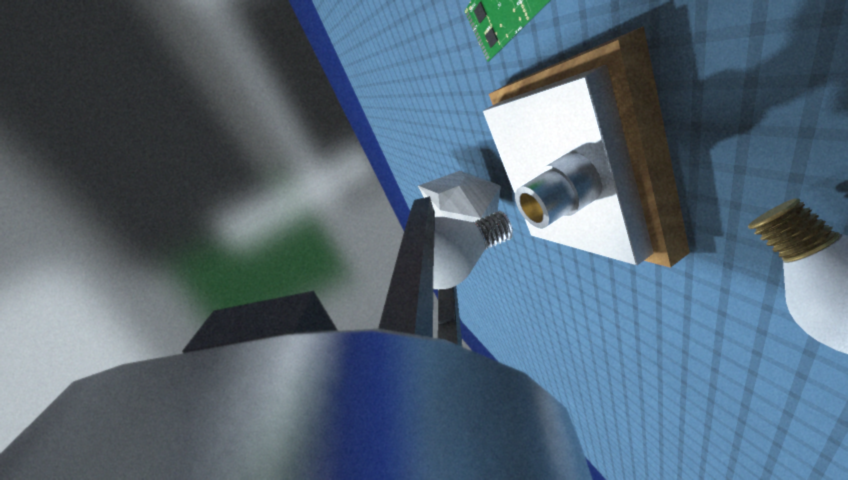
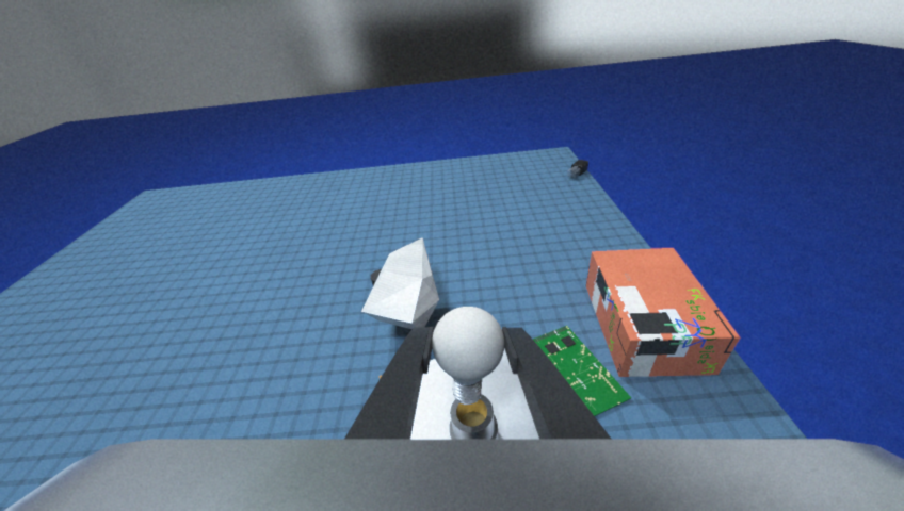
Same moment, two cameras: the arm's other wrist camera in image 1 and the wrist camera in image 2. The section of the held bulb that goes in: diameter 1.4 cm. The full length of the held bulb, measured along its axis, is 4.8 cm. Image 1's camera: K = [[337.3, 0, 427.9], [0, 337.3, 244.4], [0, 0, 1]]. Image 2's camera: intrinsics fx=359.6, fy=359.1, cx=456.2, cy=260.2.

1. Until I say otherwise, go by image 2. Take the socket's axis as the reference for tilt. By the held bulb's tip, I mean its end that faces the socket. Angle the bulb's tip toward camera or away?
away
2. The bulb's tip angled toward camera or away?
toward
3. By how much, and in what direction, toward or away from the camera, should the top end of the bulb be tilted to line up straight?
7° toward the camera
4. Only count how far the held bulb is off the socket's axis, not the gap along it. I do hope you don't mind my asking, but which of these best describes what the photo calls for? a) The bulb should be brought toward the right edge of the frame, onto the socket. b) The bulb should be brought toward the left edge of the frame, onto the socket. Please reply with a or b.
a
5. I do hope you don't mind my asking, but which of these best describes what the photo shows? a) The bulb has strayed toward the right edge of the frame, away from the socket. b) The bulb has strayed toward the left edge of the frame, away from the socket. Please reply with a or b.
b
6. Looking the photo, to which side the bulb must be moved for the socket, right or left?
Right
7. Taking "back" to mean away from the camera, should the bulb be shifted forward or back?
forward
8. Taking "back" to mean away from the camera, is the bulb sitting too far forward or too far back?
too far back
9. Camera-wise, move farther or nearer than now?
Nearer
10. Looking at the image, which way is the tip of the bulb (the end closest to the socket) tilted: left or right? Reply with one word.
left
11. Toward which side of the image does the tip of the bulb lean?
Left
